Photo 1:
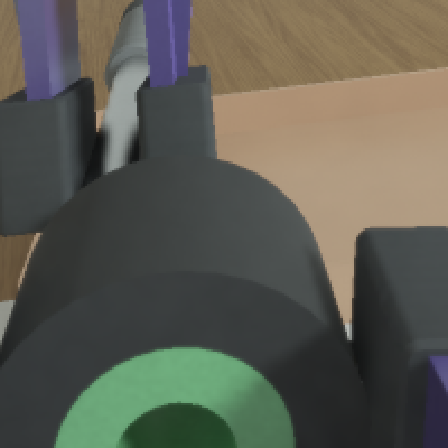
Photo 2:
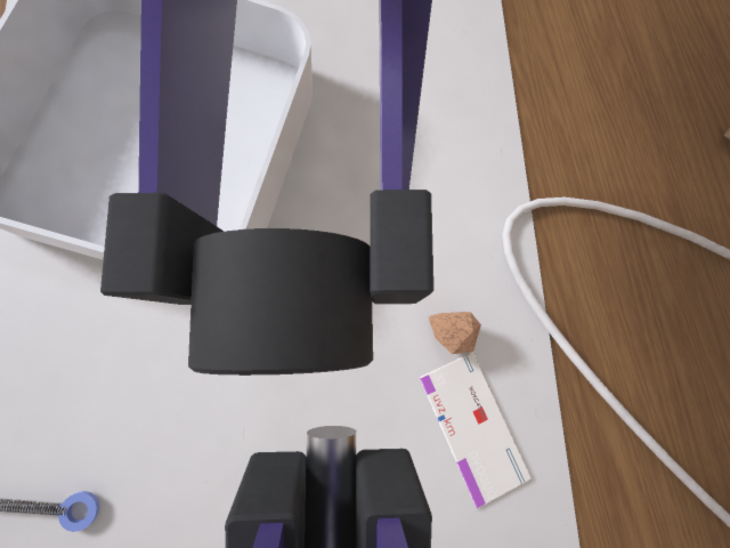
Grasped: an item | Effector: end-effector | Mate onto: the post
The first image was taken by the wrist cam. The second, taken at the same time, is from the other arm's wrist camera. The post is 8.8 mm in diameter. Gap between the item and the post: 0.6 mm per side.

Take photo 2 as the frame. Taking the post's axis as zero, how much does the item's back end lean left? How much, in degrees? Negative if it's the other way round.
1
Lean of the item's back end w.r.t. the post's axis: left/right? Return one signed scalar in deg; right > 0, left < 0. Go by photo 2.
-1
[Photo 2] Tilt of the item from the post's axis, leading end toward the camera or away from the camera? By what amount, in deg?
toward, 1°
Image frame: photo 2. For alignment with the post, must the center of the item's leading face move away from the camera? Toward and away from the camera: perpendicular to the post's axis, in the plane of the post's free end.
no
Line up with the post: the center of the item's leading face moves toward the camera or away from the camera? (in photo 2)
toward
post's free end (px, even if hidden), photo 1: [105, 231]
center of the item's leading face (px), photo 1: [176, 293]
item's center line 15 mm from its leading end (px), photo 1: [176, 397]
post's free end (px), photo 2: [331, 431]
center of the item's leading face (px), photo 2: [284, 365]
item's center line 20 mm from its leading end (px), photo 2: [286, 258]
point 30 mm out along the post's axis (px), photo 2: [333, 264]
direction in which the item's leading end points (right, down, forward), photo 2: [0.02, 0.99, -0.15]
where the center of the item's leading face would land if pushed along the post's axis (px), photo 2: [283, 430]
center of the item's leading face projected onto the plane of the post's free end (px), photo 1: [178, 237]
